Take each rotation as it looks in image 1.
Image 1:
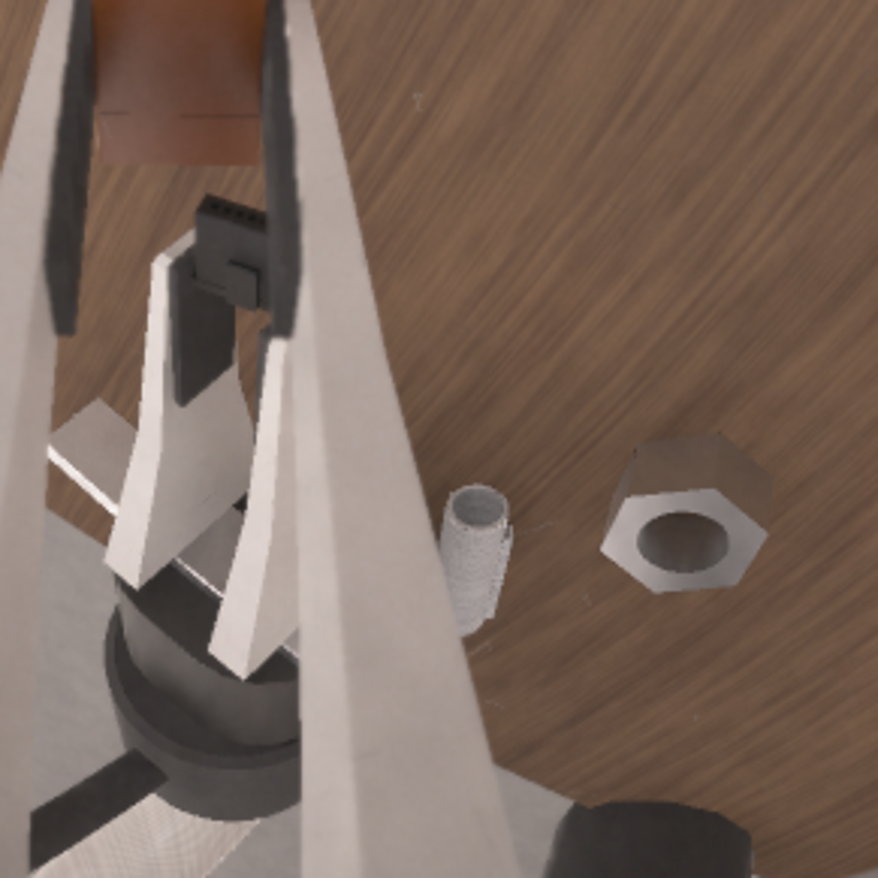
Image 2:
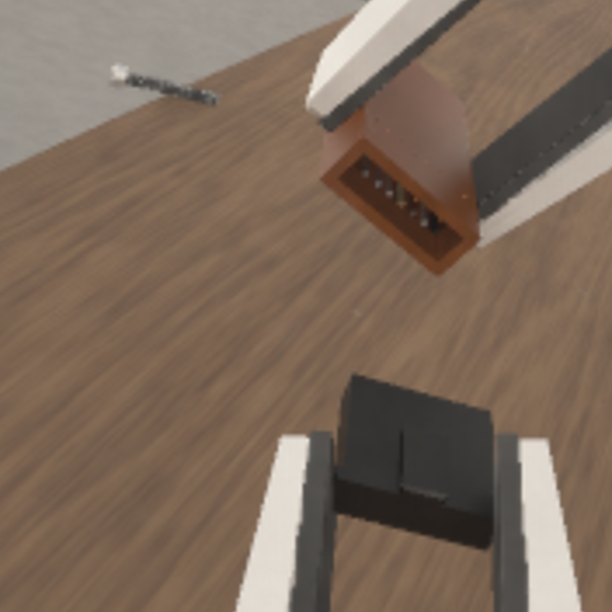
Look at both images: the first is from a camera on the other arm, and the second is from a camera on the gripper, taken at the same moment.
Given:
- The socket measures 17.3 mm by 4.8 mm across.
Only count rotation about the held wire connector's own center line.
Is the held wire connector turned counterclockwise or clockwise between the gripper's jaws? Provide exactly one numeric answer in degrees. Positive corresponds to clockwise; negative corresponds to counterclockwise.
-19
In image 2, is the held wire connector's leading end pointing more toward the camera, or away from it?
away
